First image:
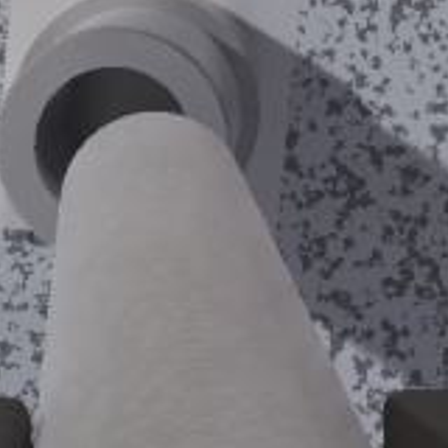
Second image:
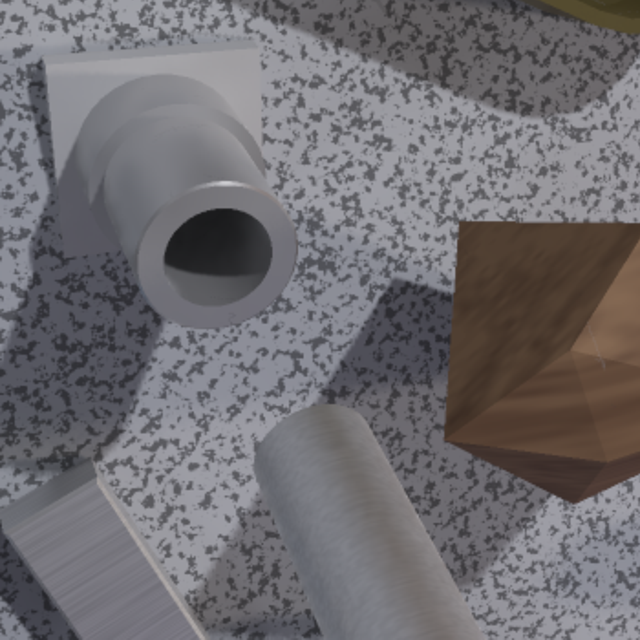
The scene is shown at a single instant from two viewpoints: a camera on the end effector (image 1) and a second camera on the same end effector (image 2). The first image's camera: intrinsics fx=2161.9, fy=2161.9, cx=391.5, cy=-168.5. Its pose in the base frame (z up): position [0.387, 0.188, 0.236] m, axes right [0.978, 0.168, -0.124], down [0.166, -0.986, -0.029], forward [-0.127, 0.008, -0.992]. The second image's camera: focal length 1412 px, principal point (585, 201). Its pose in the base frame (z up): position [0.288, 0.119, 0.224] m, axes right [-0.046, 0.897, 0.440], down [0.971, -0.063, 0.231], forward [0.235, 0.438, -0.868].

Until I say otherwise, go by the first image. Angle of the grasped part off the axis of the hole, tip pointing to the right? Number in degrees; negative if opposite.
-6

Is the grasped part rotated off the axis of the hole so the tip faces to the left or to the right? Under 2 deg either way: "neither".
Left

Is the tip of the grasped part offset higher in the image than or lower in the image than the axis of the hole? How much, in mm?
Higher, 0.8 mm

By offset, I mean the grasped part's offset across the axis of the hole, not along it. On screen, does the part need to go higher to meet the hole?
No

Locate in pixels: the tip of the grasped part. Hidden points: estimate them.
(153, 204)

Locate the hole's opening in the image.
(112, 144)

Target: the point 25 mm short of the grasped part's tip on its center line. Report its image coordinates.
(164, 266)

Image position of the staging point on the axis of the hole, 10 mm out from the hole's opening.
(102, 160)

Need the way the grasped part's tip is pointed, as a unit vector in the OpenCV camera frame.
[-0.14, 0.02, 0.99]

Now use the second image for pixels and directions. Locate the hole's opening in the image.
(218, 258)

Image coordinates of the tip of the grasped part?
(313, 454)

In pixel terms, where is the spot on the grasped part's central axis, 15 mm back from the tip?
(356, 541)

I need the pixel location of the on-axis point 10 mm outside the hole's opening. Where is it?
(236, 290)

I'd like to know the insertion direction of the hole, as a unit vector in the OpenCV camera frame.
[-0.44, -0.38, 0.81]

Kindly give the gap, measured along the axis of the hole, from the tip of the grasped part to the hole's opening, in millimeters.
39.6 mm

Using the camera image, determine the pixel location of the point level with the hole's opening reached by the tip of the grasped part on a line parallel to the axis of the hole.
(232, 299)

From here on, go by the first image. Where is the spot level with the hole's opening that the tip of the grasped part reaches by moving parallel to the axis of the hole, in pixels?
(185, 135)
